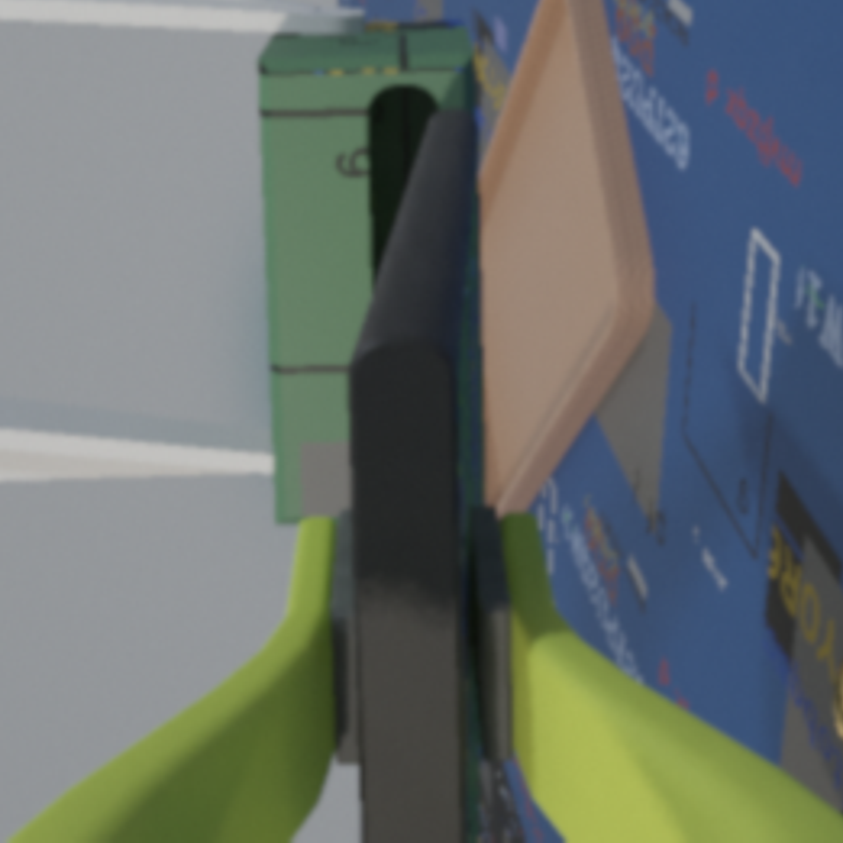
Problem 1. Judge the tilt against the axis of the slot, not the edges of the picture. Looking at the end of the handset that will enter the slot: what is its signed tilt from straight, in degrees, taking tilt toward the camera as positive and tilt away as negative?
-3°
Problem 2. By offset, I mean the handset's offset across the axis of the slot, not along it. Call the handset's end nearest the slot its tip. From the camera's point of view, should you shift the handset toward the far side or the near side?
The near side
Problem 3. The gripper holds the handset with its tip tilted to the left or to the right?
The tip is tilted to the right.
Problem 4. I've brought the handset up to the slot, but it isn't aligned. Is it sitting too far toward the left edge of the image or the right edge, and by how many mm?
The right edge, 7.1 mm
